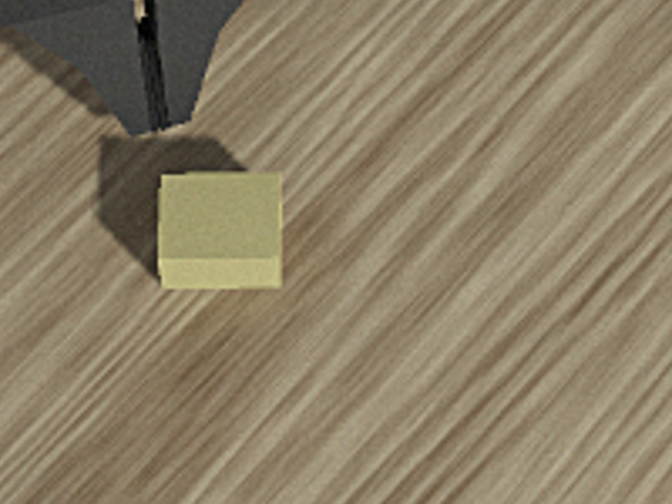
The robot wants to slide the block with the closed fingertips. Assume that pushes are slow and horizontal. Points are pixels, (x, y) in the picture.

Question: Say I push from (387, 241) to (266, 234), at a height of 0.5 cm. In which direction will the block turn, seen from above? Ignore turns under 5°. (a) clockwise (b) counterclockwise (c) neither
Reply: c
